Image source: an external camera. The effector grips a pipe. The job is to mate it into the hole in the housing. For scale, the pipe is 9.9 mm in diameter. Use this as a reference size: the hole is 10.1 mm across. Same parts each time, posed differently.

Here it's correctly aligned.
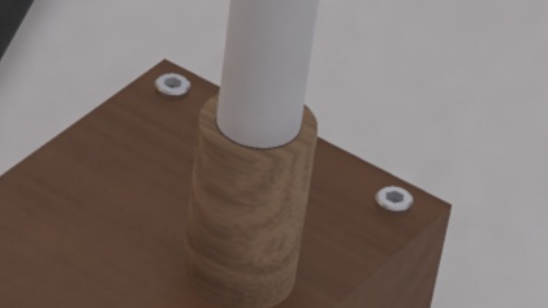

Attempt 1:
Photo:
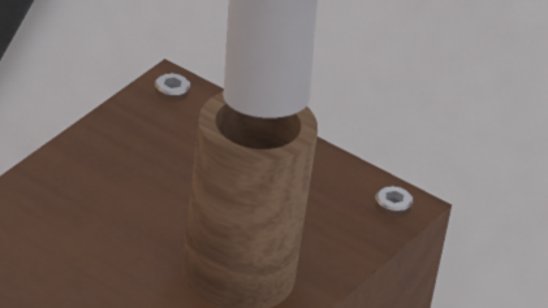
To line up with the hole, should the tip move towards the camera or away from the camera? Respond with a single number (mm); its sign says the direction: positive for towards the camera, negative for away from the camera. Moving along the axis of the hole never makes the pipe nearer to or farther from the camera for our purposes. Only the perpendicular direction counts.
-3.6
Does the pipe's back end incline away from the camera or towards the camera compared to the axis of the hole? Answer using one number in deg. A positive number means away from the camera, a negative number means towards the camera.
7
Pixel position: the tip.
[266, 96]
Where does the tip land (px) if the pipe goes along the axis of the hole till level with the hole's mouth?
[260, 141]

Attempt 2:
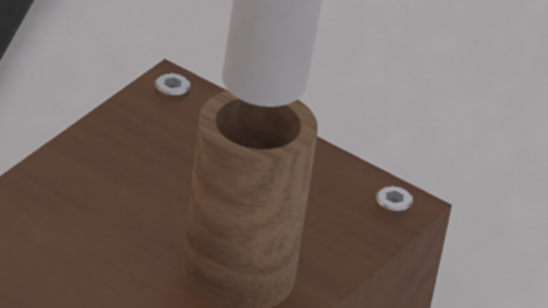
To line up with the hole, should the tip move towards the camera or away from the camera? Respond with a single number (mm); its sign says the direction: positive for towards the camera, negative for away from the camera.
-0.1
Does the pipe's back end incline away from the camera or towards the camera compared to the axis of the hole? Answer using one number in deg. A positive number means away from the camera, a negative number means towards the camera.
-2
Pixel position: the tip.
[264, 79]
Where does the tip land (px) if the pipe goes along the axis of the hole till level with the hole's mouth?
[258, 123]

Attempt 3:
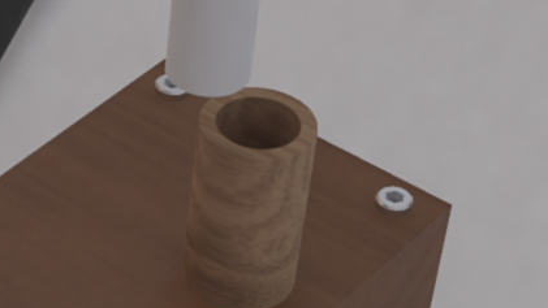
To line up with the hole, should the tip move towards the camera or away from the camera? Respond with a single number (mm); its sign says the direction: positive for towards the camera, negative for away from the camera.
-1.8
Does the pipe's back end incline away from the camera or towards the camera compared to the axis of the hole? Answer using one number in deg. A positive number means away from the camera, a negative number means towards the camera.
0
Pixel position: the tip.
[207, 70]
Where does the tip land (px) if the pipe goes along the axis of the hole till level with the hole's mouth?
[201, 126]

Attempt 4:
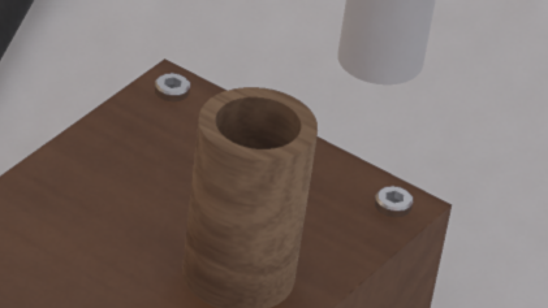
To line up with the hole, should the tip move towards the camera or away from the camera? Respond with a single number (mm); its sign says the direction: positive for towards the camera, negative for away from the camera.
3.5
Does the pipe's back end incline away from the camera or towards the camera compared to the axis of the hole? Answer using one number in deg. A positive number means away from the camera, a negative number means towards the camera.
0
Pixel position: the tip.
[380, 59]
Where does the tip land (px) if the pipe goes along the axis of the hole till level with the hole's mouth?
[369, 119]

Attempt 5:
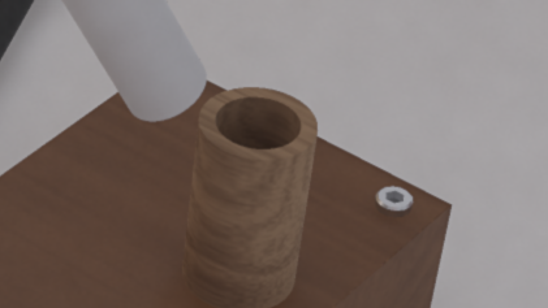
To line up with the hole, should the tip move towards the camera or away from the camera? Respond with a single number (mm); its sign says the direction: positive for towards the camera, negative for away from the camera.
-2.5
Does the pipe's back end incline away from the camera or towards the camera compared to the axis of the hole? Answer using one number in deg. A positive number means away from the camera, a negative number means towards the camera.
-11
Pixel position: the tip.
[167, 88]
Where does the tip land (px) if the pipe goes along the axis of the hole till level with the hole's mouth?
[163, 125]

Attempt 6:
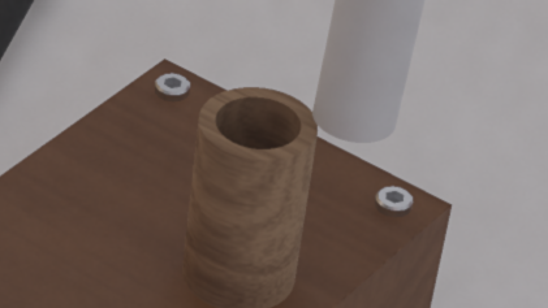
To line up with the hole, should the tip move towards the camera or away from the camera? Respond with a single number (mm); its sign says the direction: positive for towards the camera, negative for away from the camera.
2.9
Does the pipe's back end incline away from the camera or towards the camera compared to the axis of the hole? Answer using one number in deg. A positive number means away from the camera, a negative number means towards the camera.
2
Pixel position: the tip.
[354, 118]
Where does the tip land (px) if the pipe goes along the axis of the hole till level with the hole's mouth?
[353, 120]

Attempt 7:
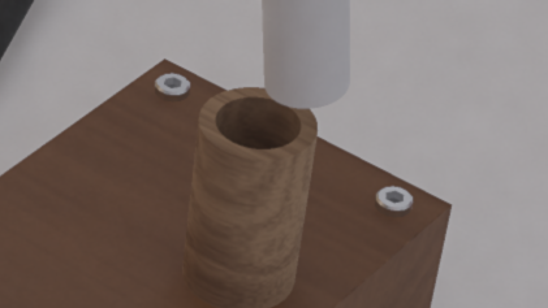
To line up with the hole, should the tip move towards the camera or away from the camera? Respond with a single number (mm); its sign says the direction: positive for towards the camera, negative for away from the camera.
1.0
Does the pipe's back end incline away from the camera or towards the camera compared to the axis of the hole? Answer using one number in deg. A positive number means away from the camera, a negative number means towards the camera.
-3
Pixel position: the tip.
[307, 81]
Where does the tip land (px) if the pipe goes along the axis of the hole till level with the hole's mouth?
[300, 123]
